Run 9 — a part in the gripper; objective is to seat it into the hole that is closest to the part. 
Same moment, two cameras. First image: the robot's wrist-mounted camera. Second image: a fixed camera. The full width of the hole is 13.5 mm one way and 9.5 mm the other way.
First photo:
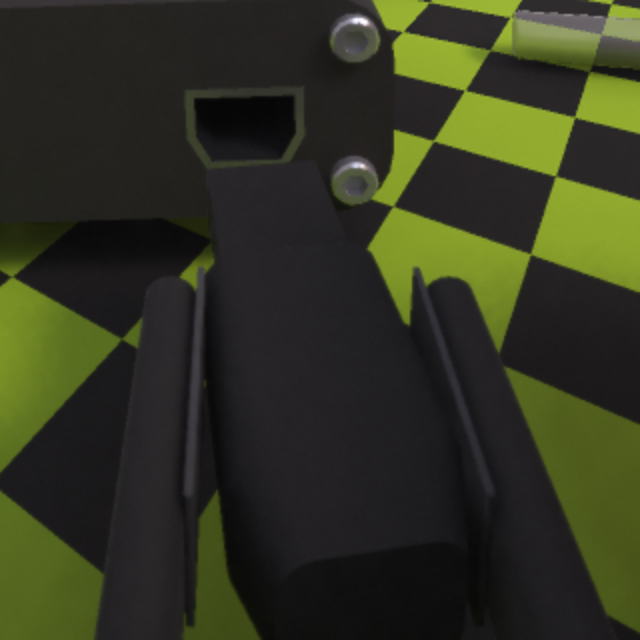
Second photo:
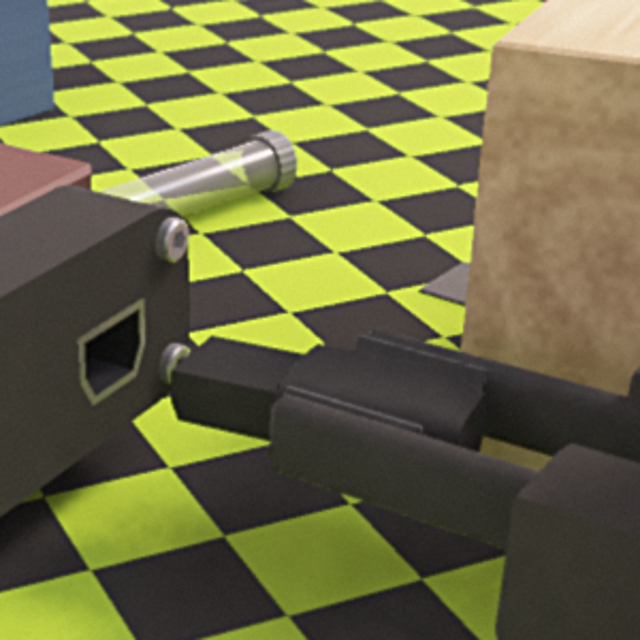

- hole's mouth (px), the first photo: [245, 128]
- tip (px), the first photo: [260, 197]
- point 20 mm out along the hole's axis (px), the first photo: [248, 233]
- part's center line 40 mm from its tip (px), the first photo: [366, 591]
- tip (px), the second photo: [190, 379]
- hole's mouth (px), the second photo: [113, 354]
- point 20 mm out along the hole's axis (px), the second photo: [228, 390]
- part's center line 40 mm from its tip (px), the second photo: [462, 438]
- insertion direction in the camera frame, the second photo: [-0.81, -0.30, 0.50]
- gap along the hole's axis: 12.6 mm
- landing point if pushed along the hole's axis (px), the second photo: [119, 357]
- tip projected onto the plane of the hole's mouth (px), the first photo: [256, 136]

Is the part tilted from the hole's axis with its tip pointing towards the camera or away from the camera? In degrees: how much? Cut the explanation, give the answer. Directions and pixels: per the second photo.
towards, 6.2 degrees

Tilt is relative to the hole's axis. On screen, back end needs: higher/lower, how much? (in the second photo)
Lower, 4.8°

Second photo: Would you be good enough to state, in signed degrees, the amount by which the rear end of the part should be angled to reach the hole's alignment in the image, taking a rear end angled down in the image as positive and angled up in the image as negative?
+4.8°

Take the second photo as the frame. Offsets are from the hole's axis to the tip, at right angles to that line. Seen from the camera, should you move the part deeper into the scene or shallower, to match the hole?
Shallower

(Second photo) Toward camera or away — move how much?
1.9 mm toward the camera.
